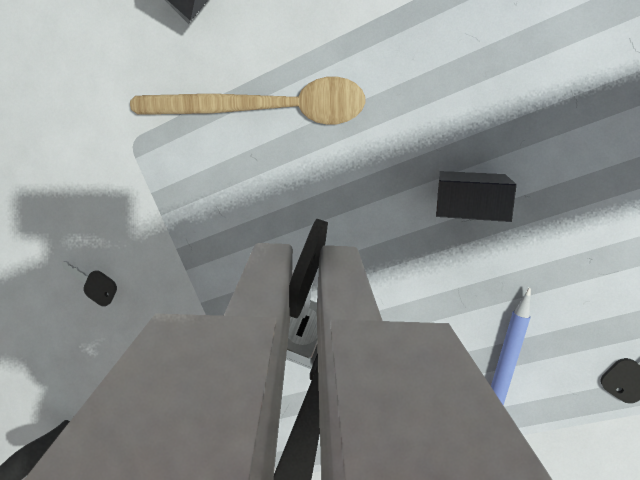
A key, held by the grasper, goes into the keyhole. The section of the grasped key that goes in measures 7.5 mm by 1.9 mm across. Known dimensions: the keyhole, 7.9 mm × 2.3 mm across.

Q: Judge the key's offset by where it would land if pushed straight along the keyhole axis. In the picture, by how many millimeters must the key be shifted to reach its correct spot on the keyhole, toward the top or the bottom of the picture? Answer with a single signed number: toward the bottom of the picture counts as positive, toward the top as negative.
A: +3.6 mm

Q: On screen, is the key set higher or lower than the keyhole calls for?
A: higher

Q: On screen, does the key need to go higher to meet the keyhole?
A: No

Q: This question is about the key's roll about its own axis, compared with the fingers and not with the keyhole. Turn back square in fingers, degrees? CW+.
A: -18°

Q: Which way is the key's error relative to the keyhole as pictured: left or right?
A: Right

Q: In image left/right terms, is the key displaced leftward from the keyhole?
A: No

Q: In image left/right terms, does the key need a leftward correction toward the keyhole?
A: Yes

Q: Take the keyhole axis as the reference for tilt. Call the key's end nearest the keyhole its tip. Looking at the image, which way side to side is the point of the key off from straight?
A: Left

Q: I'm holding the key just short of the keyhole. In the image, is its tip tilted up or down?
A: Down

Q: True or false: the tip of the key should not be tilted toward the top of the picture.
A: False

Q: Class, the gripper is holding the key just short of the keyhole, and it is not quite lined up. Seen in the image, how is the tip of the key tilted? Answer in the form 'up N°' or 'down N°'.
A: down 4°
